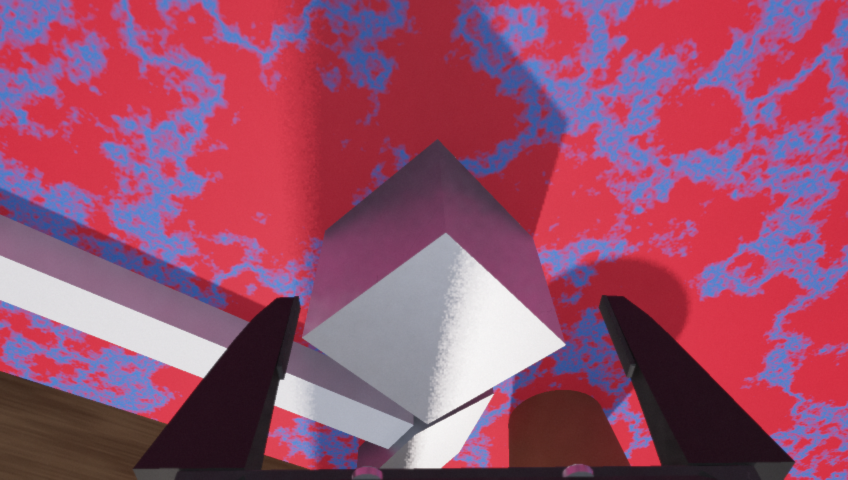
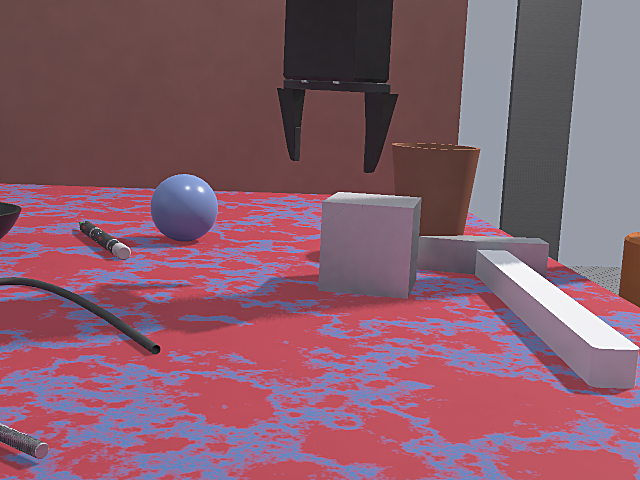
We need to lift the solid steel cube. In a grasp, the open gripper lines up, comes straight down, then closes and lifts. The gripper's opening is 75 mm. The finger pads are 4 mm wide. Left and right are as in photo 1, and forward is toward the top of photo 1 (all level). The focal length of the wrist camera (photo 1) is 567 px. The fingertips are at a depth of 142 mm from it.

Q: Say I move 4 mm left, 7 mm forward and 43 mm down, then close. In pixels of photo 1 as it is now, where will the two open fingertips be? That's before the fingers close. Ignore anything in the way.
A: (305, 189) and (550, 189)

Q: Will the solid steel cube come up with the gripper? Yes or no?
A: No
